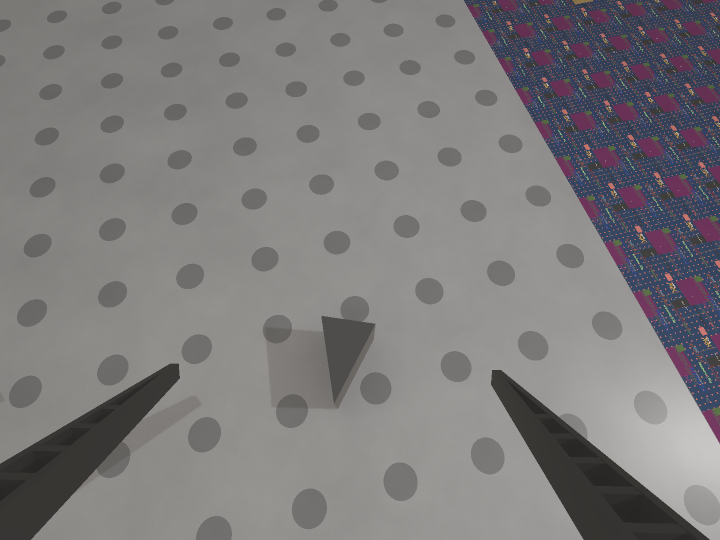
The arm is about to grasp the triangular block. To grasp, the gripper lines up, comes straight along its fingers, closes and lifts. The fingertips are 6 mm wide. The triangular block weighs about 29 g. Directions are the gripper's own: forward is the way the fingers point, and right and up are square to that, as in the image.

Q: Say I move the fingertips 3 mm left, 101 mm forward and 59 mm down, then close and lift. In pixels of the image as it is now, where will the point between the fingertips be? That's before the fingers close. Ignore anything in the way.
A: [342, 387]

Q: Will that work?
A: Yes
